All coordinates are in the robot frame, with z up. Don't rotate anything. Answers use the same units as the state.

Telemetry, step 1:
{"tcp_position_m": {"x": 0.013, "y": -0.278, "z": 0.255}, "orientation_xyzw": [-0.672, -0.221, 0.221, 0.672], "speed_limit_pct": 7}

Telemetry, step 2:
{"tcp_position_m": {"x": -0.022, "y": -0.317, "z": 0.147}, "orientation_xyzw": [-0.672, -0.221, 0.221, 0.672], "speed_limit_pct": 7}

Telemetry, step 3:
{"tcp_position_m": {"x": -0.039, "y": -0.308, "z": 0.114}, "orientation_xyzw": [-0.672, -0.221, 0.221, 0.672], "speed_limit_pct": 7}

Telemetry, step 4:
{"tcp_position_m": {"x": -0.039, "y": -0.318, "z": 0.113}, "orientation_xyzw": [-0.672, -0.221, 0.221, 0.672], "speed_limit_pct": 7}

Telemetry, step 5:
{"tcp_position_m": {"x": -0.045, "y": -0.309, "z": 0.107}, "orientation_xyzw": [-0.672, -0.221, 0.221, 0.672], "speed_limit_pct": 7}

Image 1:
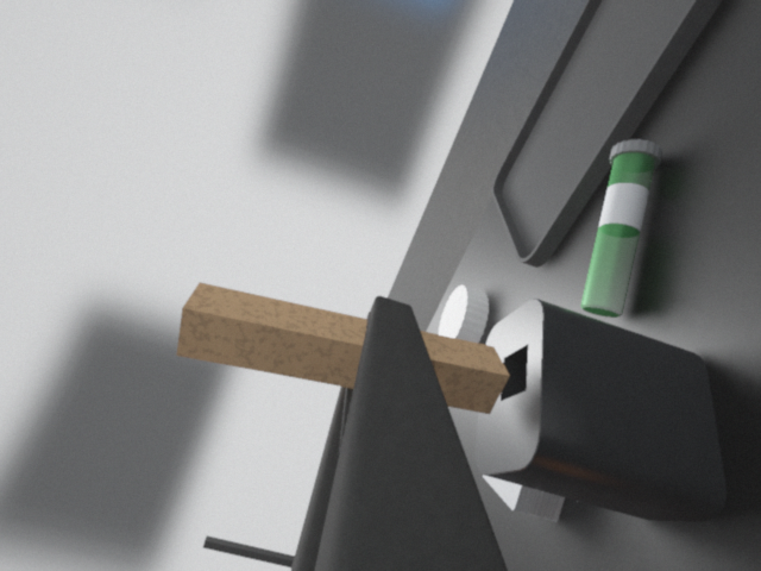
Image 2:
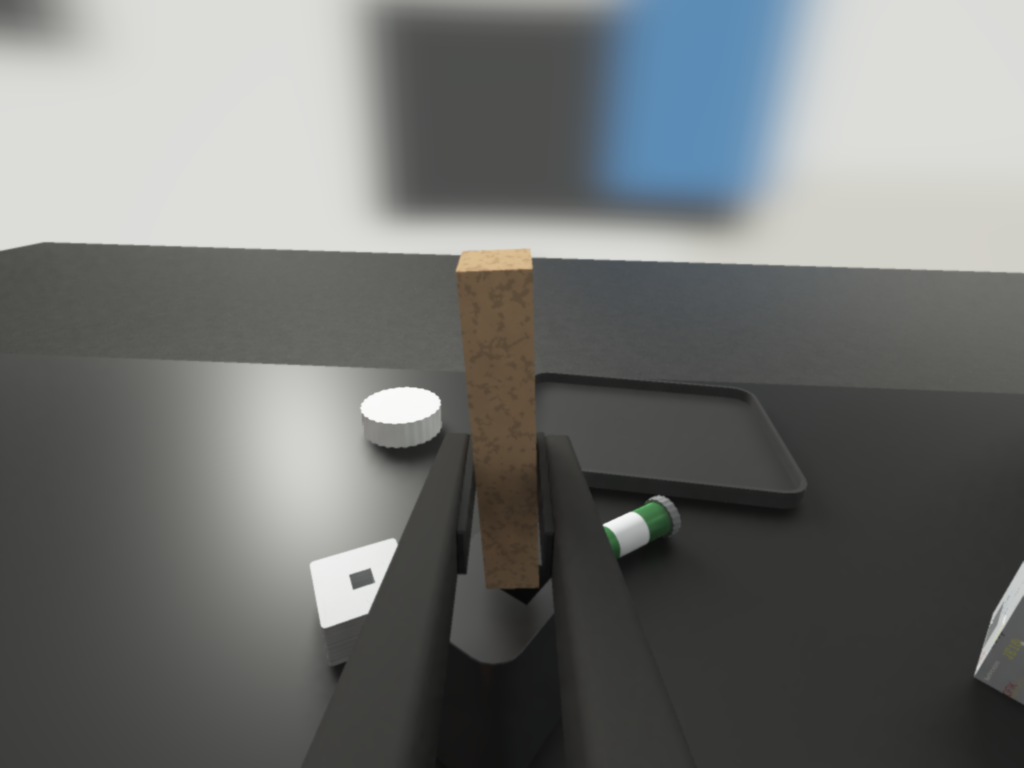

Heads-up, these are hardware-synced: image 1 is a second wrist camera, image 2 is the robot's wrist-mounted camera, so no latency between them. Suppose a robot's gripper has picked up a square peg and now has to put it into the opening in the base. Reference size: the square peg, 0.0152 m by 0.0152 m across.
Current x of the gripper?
-0.045
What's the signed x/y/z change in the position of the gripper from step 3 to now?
{"x": -0.006, "y": -0.001, "z": -0.007}
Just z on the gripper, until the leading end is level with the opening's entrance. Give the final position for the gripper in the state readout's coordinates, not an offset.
{"x": -0.045, "y": -0.309, "z": 0.100}
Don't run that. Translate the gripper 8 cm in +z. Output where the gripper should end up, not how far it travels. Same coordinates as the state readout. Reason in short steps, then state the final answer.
Now at {"x": -0.045, "y": -0.309, "z": 0.107}
Move by {"x": 0.000, "y": 0.000, "z": 0.080}
x: -0.045 + 0.000 = -0.045
y: -0.309 + 0.000 = -0.309
z: 0.107 + 0.080 = 0.187
Answer: {"x": -0.045, "y": -0.309, "z": 0.187}
